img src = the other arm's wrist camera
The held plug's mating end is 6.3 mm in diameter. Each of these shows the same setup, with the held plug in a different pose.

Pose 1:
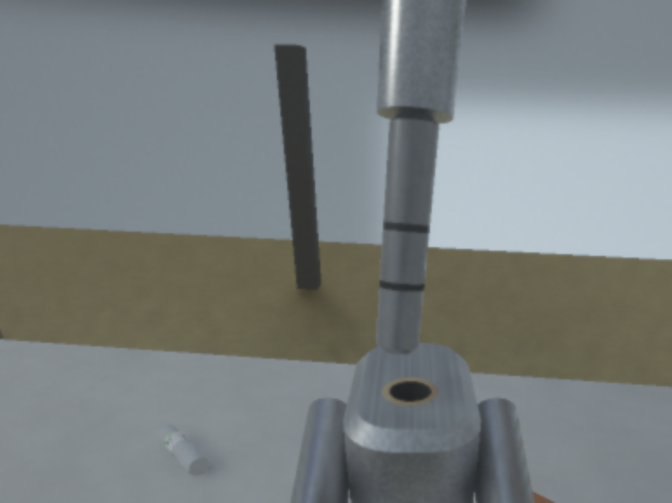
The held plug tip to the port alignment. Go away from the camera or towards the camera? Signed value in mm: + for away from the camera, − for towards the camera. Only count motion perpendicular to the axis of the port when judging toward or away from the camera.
2.6
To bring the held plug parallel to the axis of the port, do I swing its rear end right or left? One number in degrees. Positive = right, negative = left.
-5
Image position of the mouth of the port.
x=410, y=391
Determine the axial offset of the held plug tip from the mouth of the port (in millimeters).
8.4

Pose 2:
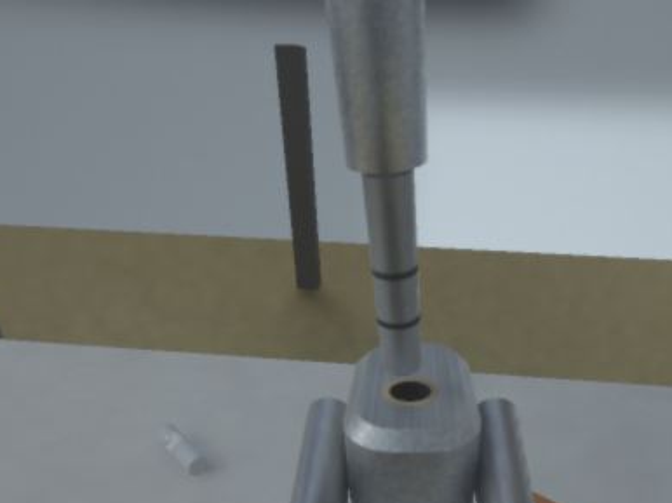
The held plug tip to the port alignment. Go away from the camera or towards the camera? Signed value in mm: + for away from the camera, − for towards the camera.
-1.0
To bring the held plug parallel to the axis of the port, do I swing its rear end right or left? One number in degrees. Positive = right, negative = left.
3
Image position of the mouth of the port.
x=410, y=391
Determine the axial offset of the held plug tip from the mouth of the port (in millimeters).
3.8

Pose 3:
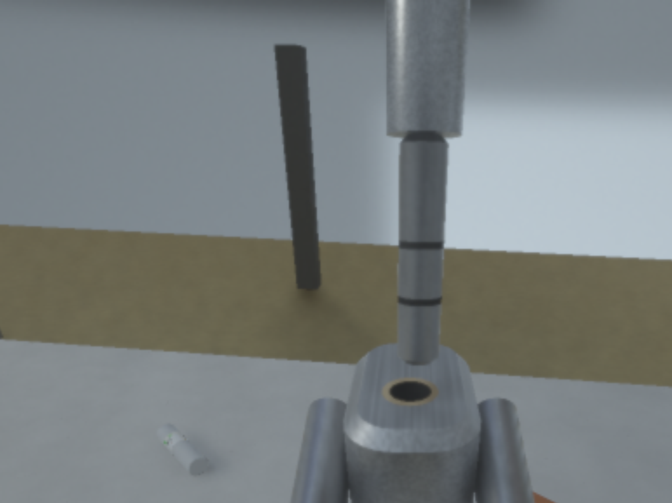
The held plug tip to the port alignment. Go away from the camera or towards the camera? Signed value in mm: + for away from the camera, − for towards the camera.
1.0
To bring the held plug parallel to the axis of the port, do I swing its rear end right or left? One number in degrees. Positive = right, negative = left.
-1
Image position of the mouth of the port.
x=410, y=391
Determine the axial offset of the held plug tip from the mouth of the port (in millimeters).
5.9

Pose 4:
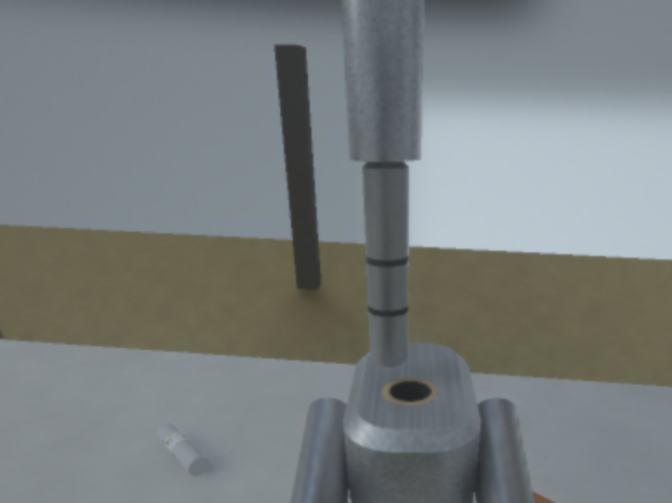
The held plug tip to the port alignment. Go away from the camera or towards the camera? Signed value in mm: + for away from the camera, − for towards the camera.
-5.1
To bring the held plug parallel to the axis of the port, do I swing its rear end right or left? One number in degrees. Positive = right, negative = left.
0
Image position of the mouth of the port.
x=410, y=391
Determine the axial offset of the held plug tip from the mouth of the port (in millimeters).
2.9

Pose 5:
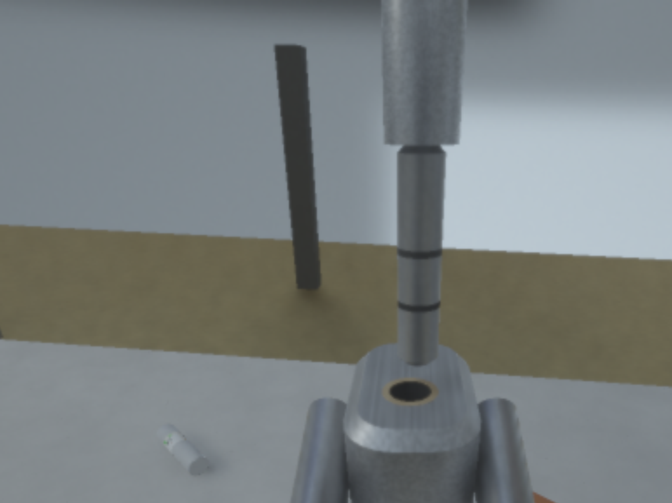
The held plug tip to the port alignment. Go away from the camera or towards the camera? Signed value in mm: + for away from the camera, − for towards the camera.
-1.8
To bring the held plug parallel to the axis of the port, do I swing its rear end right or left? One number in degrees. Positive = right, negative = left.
-1
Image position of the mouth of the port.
x=410, y=391
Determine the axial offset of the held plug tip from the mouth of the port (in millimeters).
4.7

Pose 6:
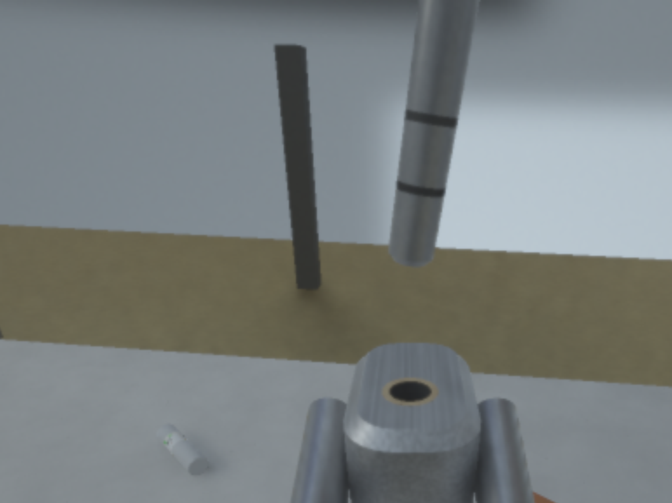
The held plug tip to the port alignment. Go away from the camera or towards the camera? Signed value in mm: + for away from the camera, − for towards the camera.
0.0
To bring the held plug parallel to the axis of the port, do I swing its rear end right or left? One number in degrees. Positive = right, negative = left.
-9
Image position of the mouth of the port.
x=410, y=391
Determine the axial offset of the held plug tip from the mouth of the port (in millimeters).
20.7

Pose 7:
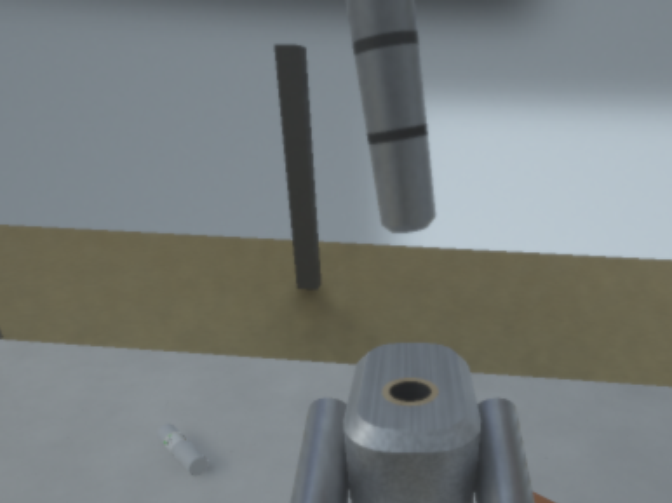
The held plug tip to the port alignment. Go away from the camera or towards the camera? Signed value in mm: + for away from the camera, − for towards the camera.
9.1
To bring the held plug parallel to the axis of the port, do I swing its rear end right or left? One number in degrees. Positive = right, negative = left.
8
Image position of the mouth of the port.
x=410, y=391
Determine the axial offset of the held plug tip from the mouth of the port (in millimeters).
26.8
